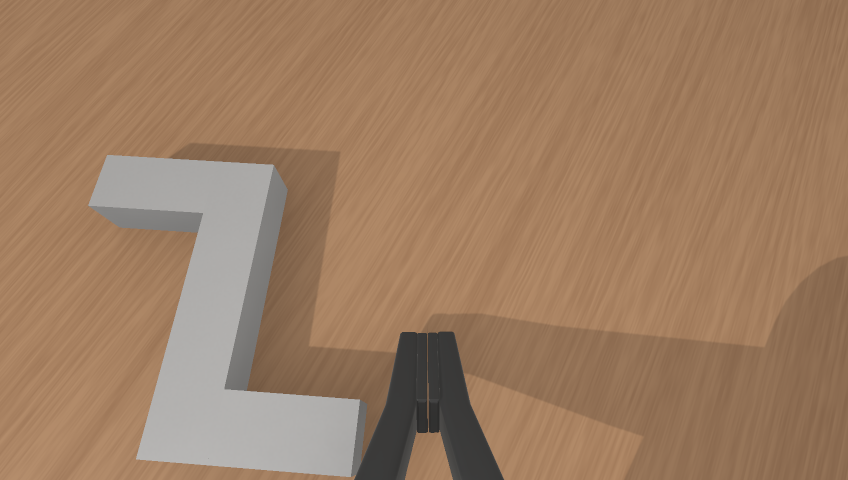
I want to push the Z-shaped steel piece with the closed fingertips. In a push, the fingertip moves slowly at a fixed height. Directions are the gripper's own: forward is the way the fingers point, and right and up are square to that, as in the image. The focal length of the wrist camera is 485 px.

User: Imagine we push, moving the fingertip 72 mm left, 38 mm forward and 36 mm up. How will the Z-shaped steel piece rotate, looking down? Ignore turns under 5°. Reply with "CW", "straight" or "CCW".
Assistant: CCW

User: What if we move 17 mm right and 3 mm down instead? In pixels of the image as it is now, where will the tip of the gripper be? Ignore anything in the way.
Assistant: (493, 357)
